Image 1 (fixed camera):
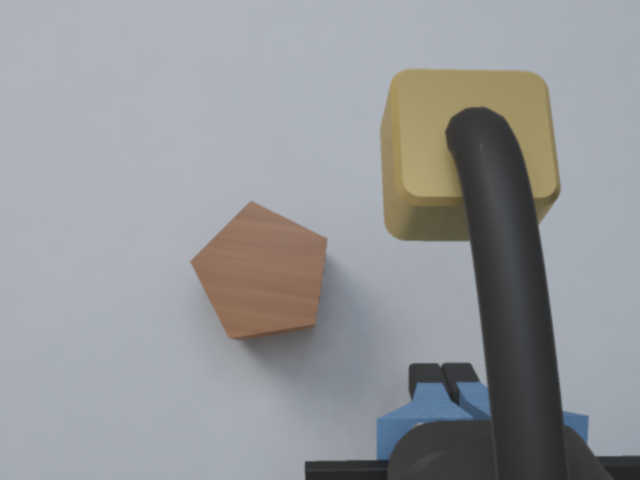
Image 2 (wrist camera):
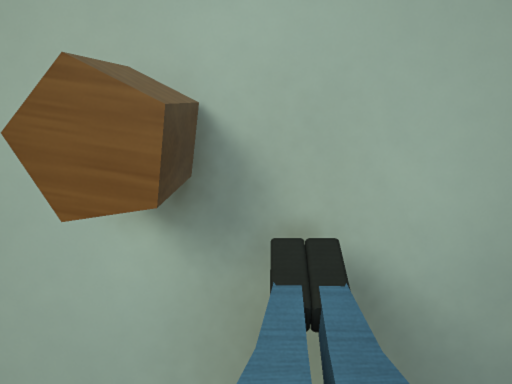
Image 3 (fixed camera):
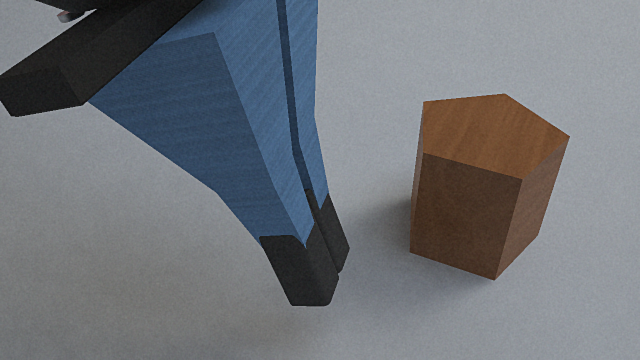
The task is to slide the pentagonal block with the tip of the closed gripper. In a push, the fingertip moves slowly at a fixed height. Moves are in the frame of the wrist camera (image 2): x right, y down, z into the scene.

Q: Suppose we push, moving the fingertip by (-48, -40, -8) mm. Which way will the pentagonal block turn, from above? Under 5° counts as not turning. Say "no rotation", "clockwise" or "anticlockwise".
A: anticlockwise

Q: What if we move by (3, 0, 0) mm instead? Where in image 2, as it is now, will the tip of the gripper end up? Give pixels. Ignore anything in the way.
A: (312, 249)

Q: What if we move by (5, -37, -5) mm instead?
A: (321, 139)

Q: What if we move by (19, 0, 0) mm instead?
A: (360, 250)

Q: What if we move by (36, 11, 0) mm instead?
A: (409, 282)

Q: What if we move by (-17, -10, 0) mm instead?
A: (255, 221)
